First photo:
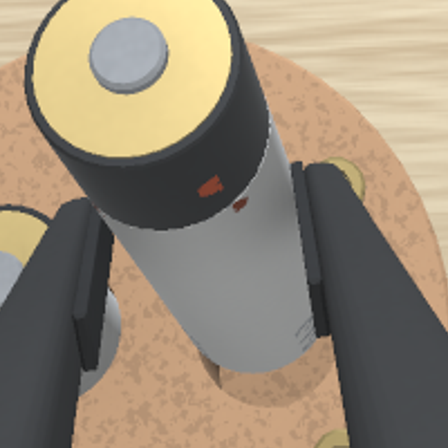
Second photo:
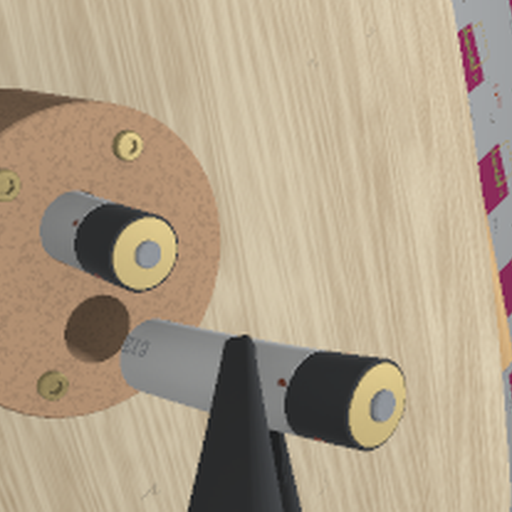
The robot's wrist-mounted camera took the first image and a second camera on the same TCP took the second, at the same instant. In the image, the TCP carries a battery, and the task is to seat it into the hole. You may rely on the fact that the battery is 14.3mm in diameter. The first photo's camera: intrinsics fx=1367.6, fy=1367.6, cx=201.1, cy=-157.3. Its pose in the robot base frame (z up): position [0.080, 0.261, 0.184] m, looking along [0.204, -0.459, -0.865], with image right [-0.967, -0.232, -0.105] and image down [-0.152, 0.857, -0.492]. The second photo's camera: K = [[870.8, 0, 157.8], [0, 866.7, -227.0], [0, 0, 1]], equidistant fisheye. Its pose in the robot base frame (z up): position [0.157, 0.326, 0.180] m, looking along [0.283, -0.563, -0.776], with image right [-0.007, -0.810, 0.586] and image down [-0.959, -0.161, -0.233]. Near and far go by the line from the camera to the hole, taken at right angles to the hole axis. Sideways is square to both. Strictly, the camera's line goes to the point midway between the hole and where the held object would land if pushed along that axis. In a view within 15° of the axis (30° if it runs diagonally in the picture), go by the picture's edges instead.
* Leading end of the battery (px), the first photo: (255, 294)
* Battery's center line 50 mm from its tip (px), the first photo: (131, 59)
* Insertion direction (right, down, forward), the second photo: [-0.59, 0.23, 0.78]
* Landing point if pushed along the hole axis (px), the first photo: (267, 328)
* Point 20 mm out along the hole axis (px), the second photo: (158, 359)
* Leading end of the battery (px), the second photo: (150, 355)
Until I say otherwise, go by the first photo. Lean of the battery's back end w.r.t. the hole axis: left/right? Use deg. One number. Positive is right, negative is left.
-5
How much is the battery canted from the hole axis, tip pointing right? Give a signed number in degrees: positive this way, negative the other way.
5
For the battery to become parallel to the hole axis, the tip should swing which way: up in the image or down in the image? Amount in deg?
Up, 5°
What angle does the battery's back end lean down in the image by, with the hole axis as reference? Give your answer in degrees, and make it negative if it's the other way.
-5
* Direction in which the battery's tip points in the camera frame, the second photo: [-0.64, 0.32, 0.70]
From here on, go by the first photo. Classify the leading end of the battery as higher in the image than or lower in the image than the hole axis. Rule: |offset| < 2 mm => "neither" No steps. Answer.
neither
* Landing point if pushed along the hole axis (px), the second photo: (98, 329)
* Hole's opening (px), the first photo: (267, 329)
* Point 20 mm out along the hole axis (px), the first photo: (253, 289)
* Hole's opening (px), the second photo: (98, 329)
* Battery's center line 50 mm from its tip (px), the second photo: (378, 405)
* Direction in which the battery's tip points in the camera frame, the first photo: [0.19, 0.56, 0.81]
